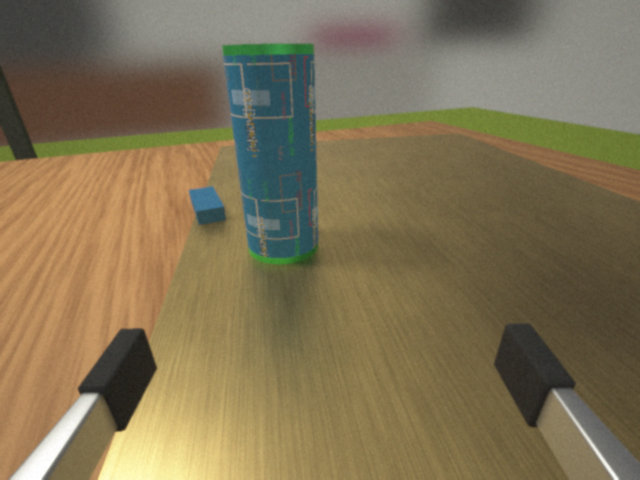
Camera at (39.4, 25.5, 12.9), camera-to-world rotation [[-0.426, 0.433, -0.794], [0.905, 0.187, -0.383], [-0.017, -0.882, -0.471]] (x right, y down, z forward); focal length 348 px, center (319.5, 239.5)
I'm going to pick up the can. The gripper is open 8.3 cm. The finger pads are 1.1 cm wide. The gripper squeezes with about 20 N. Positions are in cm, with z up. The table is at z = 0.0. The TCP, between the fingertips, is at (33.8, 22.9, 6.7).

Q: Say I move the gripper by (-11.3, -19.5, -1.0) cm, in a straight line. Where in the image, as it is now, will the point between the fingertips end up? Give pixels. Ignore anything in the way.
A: (145, 169)

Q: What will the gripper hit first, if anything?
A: Nothing
